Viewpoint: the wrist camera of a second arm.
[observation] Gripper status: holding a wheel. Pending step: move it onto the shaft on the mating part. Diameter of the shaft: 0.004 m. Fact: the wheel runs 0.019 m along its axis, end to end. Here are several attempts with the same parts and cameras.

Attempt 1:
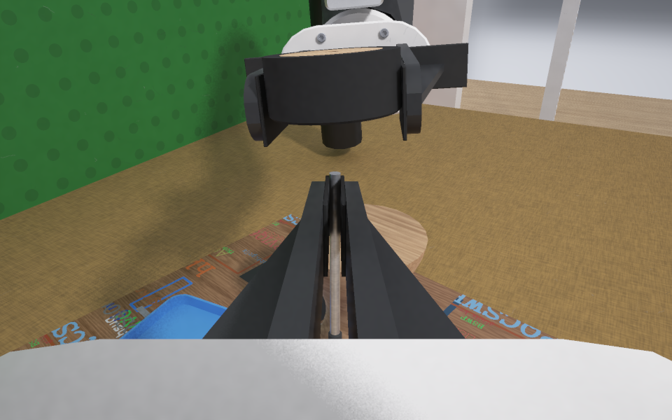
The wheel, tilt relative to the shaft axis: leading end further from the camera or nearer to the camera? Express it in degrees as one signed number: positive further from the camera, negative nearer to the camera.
0
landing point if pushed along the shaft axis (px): [335, 172]
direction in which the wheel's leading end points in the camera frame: [0.07, 0.93, 0.37]

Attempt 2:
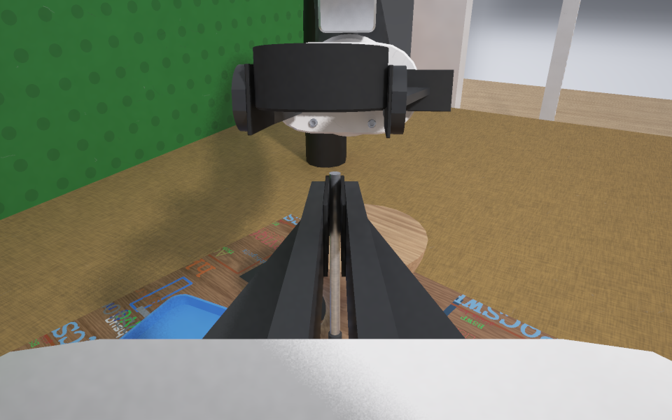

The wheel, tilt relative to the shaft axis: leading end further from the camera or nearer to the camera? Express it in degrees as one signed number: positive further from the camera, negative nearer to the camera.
-6
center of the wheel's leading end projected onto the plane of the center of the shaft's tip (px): [322, 170]
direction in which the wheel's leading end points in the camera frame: [0.00, 0.96, 0.27]

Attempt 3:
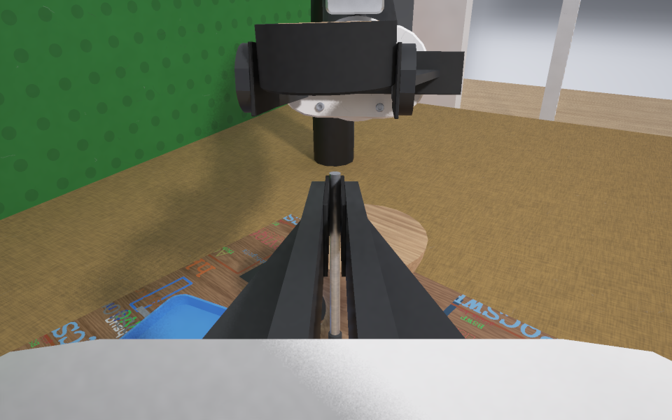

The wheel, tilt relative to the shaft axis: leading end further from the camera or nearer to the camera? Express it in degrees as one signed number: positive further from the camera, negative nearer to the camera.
1
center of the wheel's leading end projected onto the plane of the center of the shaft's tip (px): [328, 172]
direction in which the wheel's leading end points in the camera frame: [0.03, 0.92, 0.39]

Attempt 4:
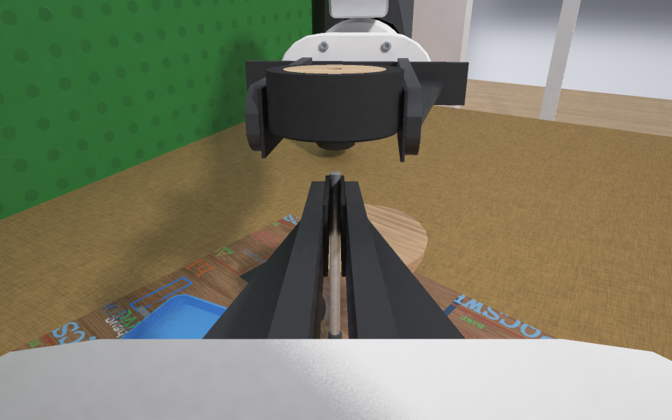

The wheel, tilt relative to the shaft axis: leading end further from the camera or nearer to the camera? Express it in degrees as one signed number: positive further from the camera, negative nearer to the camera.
0
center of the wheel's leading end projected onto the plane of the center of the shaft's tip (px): [334, 173]
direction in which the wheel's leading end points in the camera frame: [0.00, 0.93, 0.37]
